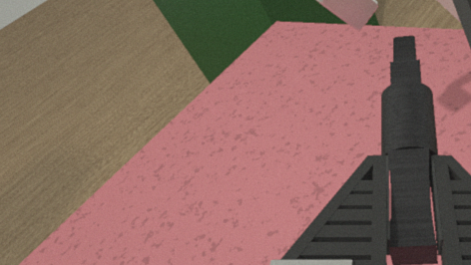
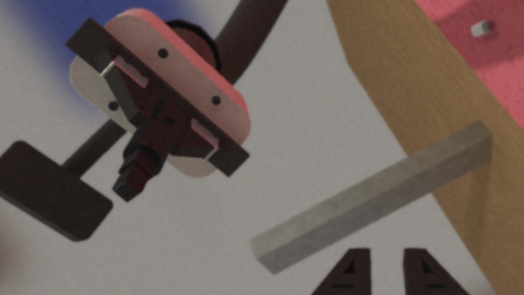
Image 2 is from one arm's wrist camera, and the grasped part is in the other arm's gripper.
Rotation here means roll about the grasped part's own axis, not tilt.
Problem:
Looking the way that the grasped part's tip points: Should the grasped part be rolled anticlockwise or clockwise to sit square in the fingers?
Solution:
clockwise

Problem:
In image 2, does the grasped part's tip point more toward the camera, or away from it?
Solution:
toward
